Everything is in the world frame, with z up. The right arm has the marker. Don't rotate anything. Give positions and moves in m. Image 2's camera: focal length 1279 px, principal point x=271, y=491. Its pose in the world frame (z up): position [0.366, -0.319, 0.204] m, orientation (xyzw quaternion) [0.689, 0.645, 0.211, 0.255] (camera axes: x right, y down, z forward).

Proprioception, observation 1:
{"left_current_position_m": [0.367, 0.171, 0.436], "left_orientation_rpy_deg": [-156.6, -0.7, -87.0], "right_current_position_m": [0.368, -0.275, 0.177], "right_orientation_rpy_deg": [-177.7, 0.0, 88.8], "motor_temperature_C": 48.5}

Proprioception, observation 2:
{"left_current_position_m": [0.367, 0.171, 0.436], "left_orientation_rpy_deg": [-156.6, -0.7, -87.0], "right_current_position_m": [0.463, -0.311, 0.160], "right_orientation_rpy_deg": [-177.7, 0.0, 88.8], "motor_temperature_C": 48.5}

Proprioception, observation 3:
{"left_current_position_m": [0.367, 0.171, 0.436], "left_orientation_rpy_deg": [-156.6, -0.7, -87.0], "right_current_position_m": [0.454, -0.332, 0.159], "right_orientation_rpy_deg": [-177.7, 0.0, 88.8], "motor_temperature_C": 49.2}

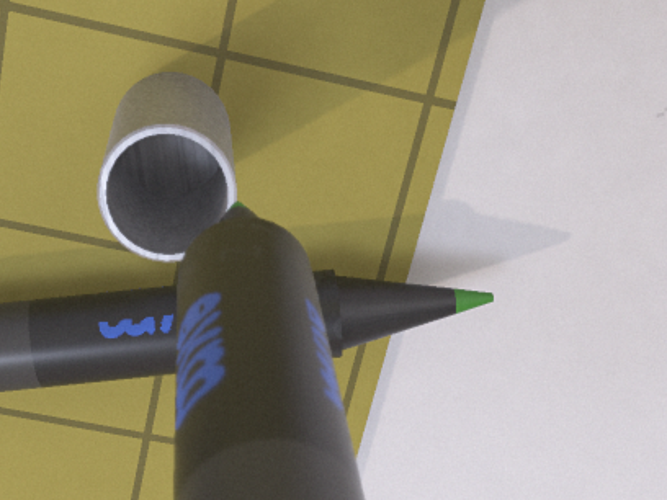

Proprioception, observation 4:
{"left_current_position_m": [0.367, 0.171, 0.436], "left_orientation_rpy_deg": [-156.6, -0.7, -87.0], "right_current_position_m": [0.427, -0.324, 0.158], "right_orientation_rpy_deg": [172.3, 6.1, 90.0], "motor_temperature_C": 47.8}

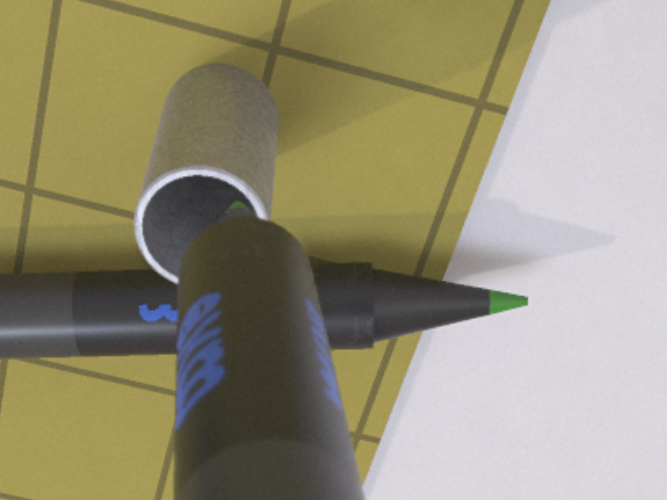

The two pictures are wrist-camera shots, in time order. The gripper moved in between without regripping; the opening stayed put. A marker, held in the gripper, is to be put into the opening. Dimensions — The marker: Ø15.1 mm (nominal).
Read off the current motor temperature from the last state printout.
47.8 C
